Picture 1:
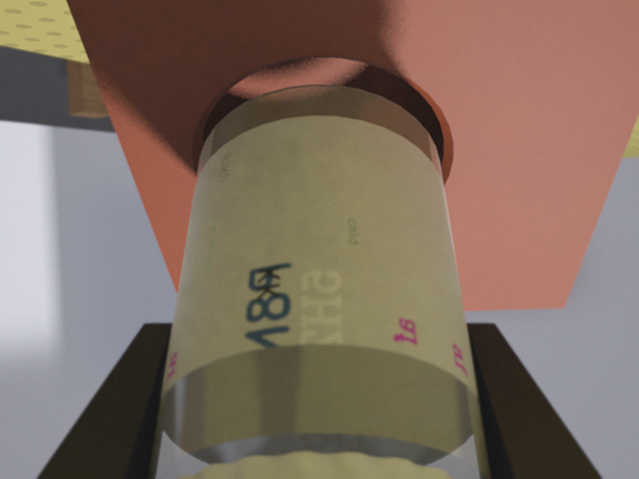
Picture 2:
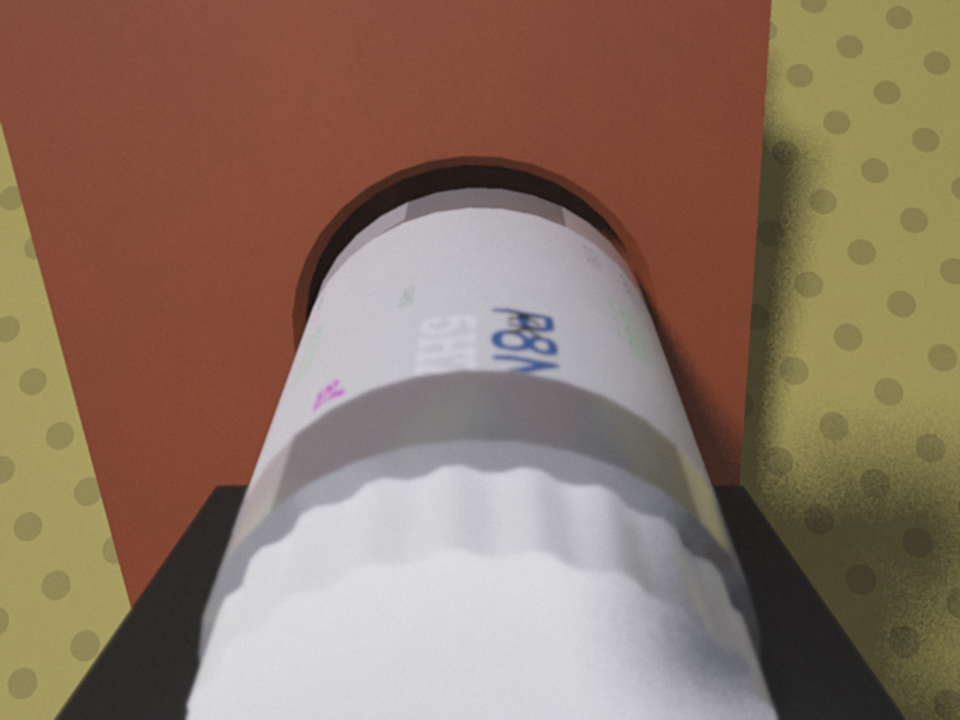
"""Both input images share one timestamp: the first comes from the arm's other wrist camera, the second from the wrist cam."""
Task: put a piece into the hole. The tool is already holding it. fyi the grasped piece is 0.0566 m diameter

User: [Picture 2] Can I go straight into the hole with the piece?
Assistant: No. Shift the piece 0.8 mm left. Then slide it straight in.

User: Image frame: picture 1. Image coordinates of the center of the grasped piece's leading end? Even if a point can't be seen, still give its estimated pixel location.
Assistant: [319, 175]

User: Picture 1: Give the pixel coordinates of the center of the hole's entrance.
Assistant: [322, 164]

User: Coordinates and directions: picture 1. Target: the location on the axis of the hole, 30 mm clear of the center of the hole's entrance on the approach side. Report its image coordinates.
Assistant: [322, 262]

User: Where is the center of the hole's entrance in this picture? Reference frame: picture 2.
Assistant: [475, 335]

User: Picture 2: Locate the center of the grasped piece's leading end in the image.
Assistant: [480, 347]

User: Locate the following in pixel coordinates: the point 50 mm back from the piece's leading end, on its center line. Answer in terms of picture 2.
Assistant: [480, 522]

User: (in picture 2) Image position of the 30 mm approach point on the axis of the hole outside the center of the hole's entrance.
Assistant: [475, 423]

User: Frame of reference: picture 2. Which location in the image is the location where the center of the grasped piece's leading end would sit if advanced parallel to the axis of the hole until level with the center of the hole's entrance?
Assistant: [480, 336]

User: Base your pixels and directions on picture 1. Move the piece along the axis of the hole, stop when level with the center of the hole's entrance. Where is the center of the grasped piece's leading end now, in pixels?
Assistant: [319, 163]

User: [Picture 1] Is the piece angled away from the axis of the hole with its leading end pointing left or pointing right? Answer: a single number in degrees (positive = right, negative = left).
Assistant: 0

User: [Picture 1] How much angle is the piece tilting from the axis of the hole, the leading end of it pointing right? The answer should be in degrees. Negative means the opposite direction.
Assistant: 0
